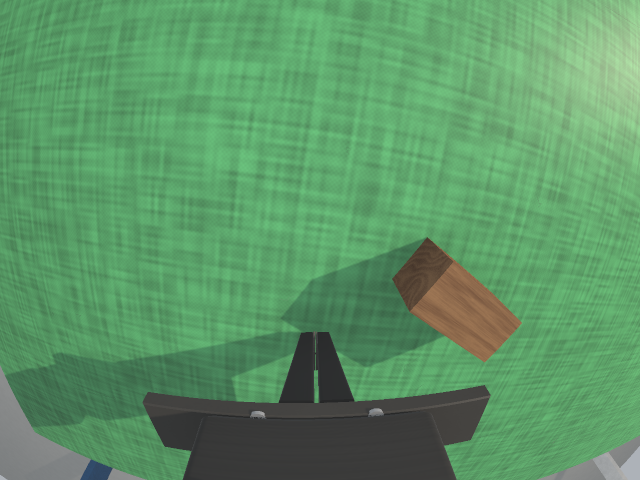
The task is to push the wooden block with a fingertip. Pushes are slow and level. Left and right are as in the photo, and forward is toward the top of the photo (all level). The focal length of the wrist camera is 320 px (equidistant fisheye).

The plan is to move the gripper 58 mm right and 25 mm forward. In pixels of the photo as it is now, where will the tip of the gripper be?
[449, 286]

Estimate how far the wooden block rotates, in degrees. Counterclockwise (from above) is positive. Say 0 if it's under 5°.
-44
